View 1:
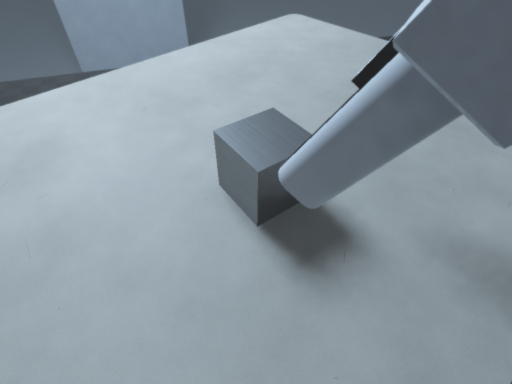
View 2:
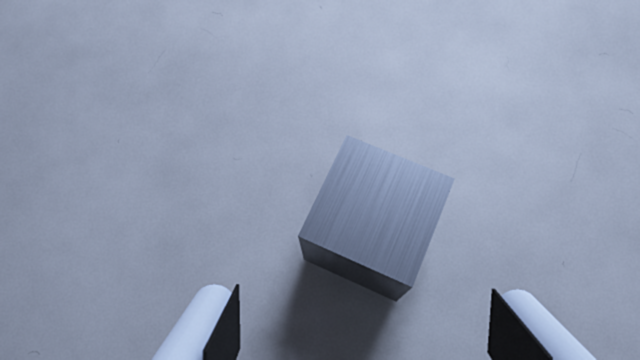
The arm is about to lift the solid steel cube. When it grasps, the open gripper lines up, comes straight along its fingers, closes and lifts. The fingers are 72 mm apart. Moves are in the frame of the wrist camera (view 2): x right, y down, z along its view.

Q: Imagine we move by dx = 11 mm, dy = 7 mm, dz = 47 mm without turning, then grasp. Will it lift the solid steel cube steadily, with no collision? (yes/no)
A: no
